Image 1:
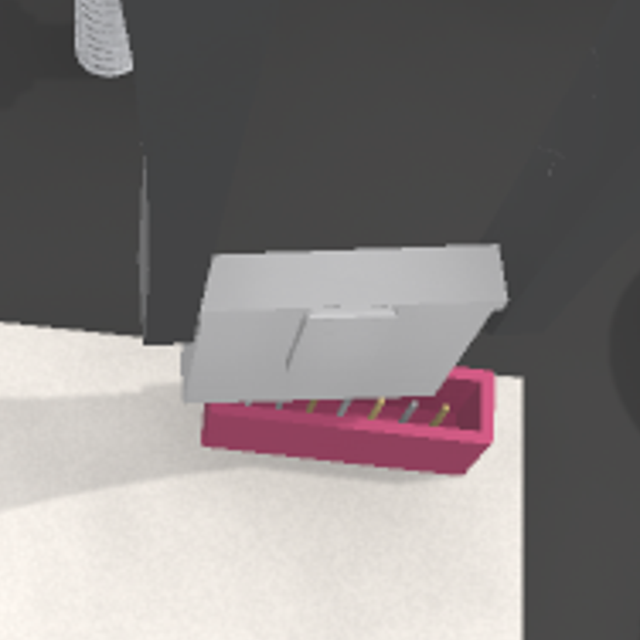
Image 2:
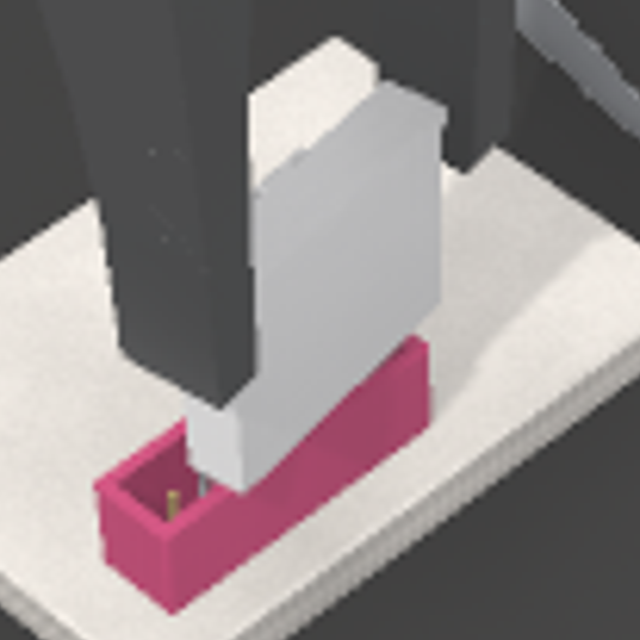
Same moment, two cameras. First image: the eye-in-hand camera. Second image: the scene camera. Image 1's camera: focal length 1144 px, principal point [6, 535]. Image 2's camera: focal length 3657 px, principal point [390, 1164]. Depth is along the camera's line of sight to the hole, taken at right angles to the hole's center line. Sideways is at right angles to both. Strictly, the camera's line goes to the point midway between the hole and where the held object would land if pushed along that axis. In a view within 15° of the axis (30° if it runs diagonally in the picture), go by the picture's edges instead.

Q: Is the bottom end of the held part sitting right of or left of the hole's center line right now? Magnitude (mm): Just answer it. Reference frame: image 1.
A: left, 6 mm
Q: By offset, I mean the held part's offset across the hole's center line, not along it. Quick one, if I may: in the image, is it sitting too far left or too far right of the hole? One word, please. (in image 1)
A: left
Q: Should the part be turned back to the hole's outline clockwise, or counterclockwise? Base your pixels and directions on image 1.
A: clockwise
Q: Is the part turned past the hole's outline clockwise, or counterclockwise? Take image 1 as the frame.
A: counterclockwise
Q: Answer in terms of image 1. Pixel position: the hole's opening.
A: [352, 392]
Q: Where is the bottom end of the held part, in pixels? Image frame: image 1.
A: [305, 377]
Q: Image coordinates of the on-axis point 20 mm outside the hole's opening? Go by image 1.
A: [394, 314]
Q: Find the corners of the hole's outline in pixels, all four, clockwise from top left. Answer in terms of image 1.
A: [228, 353], [481, 381], [480, 431], [223, 403]
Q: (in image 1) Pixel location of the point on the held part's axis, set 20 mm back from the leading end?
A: [338, 299]
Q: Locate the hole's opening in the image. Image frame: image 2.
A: [264, 414]
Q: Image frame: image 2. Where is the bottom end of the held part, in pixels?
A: [317, 385]
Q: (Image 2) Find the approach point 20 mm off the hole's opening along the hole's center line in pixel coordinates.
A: [253, 263]
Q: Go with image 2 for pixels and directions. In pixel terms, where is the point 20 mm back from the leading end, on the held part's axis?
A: [309, 231]
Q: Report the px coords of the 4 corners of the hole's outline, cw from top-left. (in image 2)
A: [115, 483], [358, 310], [409, 347], [165, 523]
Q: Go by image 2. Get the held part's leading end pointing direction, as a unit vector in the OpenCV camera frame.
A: [0.02, 0.55, 0.84]
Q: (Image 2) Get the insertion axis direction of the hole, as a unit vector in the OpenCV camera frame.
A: [0.02, 0.54, 0.84]
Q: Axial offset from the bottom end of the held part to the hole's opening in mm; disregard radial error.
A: 0 mm
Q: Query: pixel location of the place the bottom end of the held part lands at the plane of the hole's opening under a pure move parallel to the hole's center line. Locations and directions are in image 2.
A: [317, 387]
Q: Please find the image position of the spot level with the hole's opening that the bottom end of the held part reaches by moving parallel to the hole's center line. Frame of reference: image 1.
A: [304, 379]
